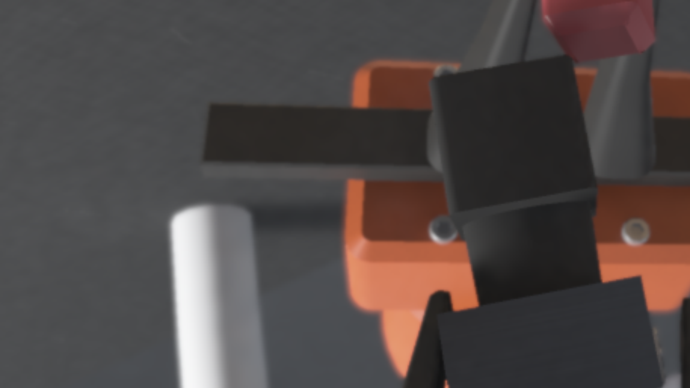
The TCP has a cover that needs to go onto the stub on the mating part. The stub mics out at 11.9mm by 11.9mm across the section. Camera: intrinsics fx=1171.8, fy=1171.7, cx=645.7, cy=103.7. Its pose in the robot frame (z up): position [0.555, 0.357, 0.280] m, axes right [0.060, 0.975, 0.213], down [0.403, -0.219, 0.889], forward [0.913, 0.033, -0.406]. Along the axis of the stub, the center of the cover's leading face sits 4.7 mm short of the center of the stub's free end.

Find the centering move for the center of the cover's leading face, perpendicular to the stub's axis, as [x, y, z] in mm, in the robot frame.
[-0.1, 12.0, 1.8]
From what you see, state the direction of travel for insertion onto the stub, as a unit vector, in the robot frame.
[0.00, 0.15, -0.99]
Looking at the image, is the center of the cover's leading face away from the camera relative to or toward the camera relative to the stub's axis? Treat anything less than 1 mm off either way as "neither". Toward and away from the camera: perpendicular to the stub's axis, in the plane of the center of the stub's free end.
Away
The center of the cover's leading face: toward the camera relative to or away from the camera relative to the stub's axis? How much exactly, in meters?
0.0015 m away
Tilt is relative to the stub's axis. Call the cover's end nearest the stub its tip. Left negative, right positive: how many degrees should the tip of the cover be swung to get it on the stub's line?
8°
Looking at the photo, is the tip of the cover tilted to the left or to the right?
To the left.
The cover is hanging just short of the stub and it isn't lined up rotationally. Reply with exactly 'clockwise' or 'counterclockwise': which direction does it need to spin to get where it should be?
counterclockwise
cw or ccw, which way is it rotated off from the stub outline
cw
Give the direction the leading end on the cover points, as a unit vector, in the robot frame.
[-0.13, 0.02, -0.99]
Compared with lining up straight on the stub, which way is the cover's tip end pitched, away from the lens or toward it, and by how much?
Toward the lens, 7°
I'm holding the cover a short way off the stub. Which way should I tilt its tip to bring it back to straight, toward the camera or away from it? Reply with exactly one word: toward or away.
away
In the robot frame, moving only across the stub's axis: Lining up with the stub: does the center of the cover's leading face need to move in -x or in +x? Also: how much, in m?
0.0001 m -x
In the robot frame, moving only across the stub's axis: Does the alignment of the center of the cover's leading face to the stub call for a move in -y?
No
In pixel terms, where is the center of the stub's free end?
(601, 44)
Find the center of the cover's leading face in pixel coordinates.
(504, 87)
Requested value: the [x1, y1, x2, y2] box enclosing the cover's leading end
[426, 52, 573, 119]
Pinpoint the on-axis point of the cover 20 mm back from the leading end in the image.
(532, 246)
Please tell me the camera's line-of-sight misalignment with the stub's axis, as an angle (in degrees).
63
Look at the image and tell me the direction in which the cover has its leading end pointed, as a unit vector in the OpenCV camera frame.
[-0.20, -0.94, 0.28]
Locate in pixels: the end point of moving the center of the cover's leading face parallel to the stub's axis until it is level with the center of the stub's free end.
(503, 53)
